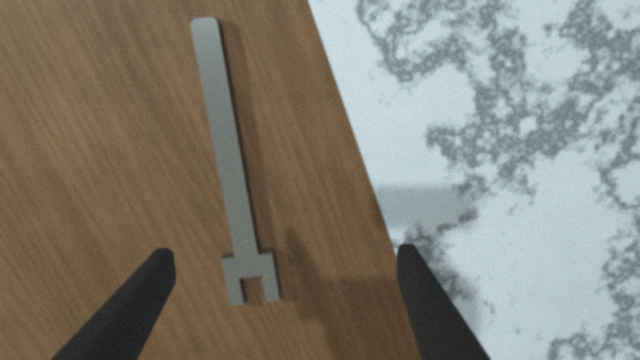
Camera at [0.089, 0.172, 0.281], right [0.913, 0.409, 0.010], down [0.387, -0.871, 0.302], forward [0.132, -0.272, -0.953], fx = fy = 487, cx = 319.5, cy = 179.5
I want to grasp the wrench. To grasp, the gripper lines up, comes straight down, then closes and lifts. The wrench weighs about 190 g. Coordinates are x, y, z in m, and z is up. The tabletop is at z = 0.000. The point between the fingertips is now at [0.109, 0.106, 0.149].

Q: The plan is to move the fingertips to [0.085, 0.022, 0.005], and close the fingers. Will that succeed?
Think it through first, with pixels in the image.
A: Open fingertips: [157, 253] and [265, 251]
Their height above the table: 0.005 m
Way in: a finger hits the wrench at [267, 261].
Answer: No.
